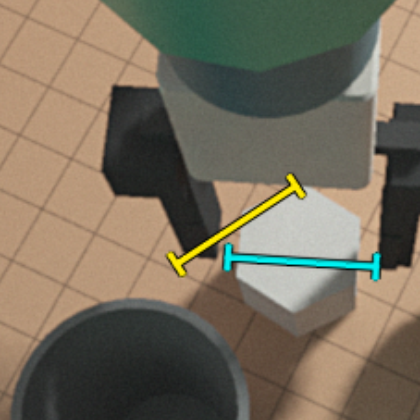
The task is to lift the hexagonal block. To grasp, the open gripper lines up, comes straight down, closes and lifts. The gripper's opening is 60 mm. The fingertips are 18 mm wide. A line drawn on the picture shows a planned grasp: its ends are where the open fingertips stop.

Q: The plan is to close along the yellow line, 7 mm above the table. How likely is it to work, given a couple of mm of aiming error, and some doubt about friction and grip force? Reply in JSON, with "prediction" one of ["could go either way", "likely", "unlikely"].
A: {"prediction": "unlikely"}
